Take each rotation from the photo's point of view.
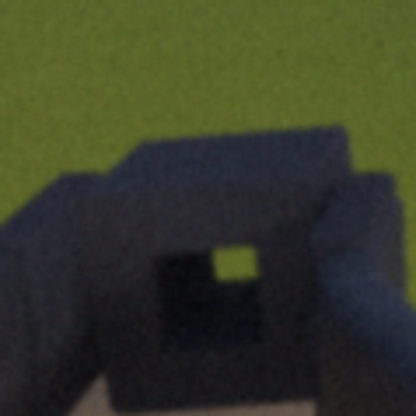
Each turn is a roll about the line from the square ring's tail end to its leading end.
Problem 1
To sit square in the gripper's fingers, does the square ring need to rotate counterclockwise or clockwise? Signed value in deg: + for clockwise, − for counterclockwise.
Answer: 5
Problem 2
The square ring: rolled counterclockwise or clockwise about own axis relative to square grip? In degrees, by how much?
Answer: counterclockwise, 5°
